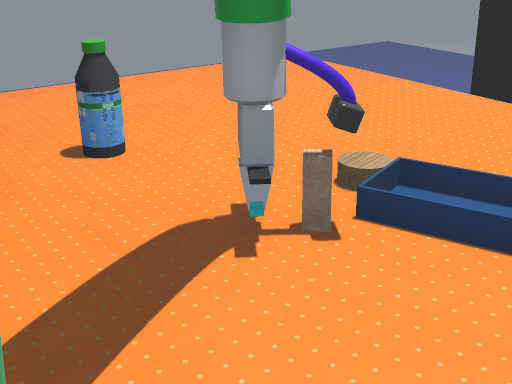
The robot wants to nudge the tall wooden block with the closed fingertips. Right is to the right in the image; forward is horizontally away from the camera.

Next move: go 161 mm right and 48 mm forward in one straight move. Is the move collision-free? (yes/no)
no
